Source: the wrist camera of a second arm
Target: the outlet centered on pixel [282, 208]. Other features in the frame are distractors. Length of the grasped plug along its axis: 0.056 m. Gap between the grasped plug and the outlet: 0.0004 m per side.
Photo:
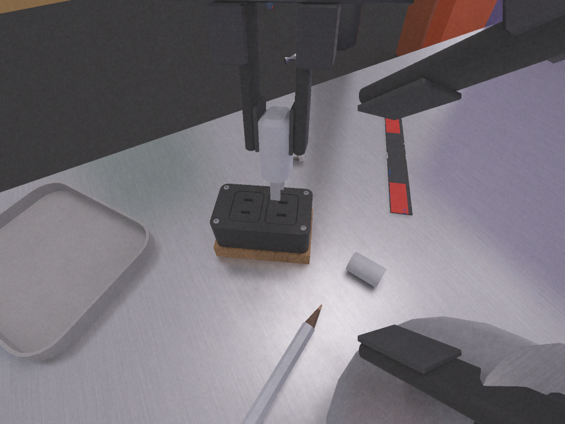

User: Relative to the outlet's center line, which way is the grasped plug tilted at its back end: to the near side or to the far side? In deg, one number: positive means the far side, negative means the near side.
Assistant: 14
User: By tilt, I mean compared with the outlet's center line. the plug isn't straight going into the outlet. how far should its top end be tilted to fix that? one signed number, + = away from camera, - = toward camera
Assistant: -14°
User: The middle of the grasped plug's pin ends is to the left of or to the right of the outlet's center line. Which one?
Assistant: Left
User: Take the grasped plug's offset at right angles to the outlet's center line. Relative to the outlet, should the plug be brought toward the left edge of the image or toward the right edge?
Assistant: It should be brought toward the right edge.
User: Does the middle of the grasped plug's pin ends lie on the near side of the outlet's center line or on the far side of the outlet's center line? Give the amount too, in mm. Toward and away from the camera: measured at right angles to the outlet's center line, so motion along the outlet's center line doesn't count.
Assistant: Near side, 15 mm
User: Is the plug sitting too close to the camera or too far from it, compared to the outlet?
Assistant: Too close
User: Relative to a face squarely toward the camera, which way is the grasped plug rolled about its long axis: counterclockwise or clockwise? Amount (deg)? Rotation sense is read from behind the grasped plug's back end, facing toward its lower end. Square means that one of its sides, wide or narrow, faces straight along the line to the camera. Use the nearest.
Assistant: Clockwise, 13°
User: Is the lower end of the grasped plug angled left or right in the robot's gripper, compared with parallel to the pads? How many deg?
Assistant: 0°
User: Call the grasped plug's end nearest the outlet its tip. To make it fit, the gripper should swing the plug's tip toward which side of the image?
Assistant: Right
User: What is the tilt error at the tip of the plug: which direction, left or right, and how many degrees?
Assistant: Left, 2°
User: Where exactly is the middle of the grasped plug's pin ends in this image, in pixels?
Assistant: (277,194)
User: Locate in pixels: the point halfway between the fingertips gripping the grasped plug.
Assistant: (277,146)
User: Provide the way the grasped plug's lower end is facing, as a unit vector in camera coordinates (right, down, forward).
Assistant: [0.00, 0.78, 0.63]
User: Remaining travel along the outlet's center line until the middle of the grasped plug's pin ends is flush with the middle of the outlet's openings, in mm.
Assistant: 35 mm
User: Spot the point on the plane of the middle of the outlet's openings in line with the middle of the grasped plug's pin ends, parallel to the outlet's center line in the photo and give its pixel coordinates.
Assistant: (279,223)
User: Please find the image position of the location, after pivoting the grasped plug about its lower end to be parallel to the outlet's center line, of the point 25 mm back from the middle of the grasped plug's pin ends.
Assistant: (275,167)
